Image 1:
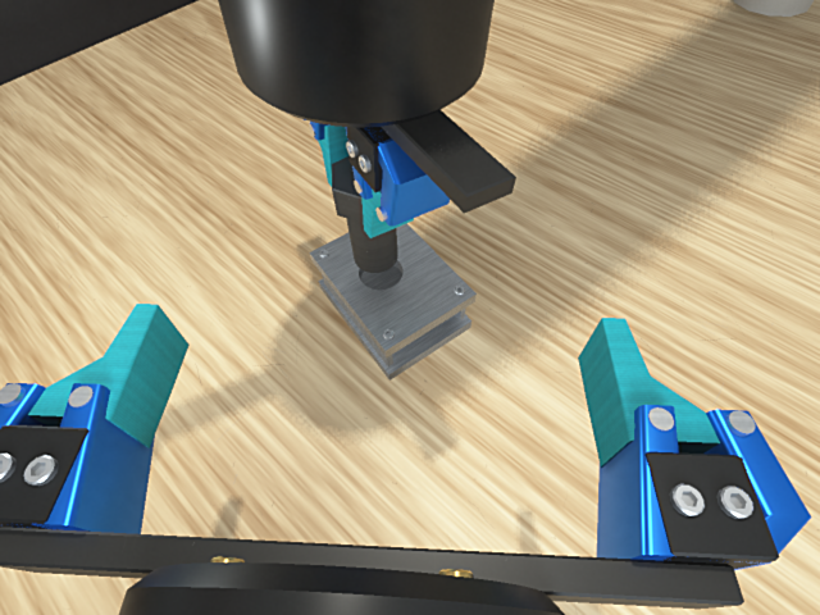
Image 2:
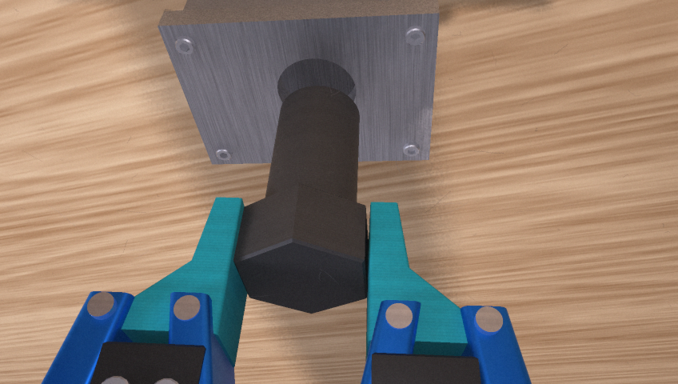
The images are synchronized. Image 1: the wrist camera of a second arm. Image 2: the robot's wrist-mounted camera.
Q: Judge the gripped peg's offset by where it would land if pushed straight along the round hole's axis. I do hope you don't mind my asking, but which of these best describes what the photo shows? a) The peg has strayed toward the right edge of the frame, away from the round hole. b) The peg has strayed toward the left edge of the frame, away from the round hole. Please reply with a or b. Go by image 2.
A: a
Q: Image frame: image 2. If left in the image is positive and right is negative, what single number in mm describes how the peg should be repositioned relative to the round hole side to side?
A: +1.6 mm
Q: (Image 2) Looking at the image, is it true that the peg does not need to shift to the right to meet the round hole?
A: Yes
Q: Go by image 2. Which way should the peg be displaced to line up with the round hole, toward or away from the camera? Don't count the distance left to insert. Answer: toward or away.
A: away
